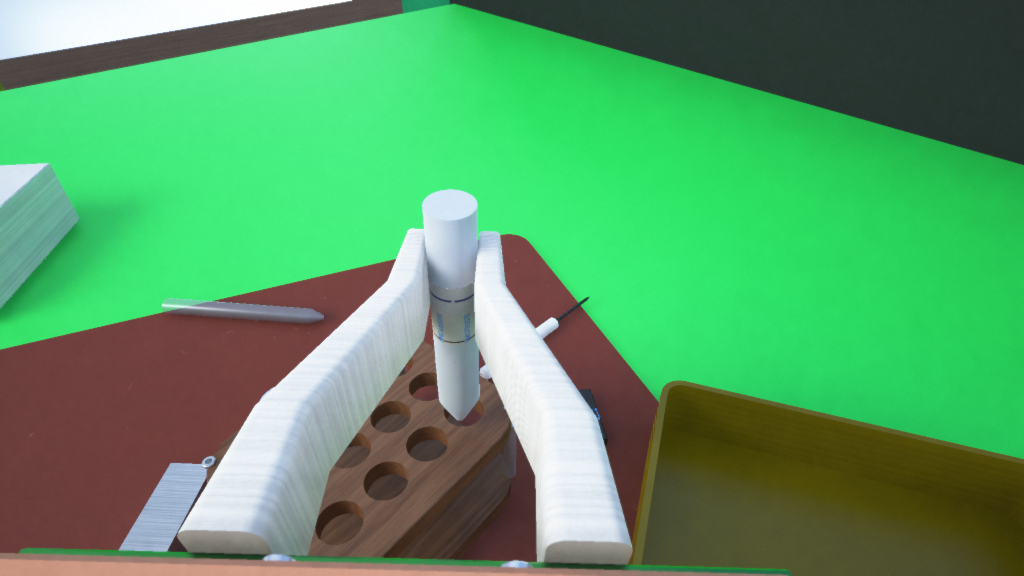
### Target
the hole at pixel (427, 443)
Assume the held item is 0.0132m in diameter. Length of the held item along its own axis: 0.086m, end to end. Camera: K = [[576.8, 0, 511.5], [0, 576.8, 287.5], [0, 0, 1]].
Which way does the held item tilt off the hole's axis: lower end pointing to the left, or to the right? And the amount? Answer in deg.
Left, 1 deg
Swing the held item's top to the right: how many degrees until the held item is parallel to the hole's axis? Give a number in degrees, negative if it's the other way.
-1
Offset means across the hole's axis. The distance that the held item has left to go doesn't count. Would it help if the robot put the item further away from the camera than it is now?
No
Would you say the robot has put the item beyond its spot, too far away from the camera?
Yes
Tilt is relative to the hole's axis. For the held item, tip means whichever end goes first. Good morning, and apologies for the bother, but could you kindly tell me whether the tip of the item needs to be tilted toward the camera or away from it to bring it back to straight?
Toward
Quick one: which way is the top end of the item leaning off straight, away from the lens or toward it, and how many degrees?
Toward the lens, 4°
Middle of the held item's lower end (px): (460, 416)
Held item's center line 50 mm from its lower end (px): (454, 310)
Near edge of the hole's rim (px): (428, 461)
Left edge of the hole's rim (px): (406, 446)
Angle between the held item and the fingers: 90 deg
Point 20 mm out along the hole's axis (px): (421, 404)
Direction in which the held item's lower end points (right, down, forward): [-0.03, 0.74, 0.67]
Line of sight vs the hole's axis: 37 deg
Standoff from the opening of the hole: 4.9 mm
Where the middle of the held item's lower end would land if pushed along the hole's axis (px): (460, 425)
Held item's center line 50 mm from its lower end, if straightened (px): (451, 303)
